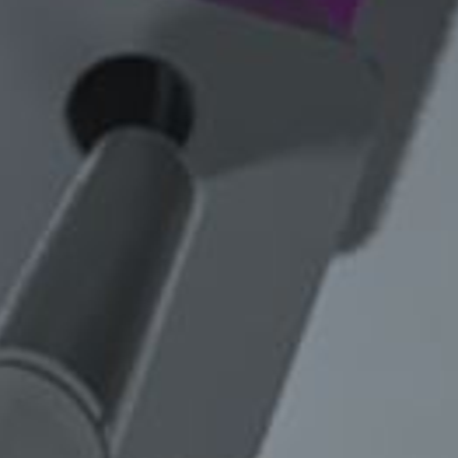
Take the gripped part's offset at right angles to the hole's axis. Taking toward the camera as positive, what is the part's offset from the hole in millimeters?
-4.1 mm

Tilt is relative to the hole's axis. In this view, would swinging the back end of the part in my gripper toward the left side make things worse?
Yes

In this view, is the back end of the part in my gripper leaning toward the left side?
Yes
